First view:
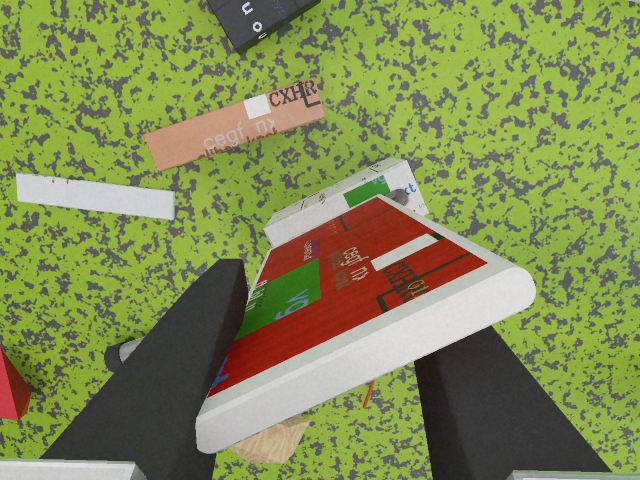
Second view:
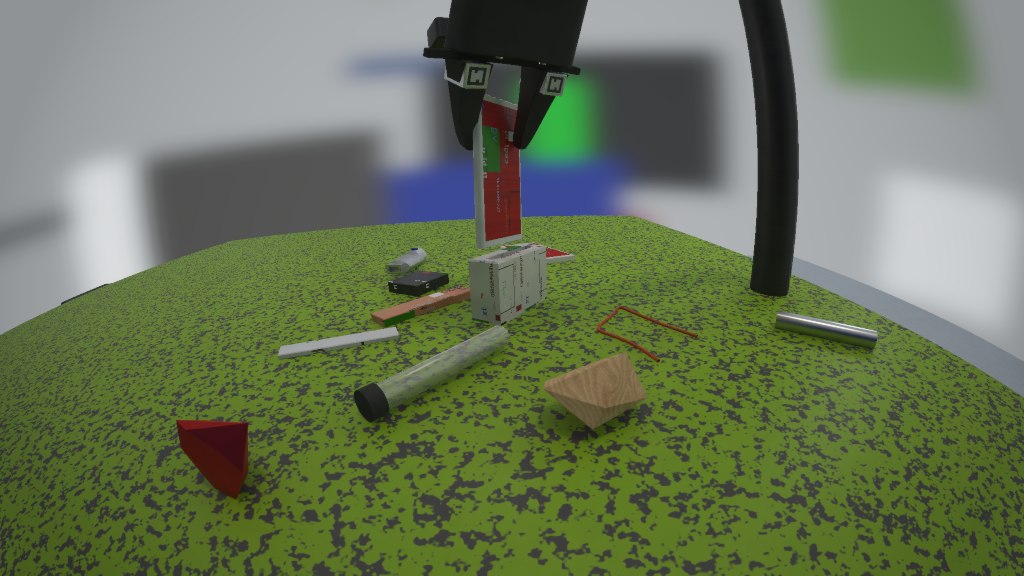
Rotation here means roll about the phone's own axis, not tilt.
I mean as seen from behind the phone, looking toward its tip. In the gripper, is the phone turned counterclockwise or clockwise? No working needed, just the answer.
Counterclockwise
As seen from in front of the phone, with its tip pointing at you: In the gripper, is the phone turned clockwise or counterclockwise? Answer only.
Clockwise
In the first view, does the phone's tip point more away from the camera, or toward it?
Away
